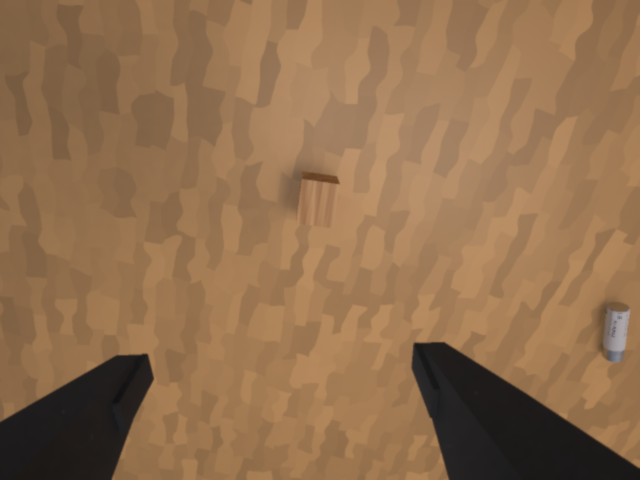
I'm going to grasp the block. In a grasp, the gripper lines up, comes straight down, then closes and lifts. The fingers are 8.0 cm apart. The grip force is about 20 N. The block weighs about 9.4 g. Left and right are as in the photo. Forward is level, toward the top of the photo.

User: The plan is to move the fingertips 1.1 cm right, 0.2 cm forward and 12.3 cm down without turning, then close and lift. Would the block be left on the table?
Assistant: Yes
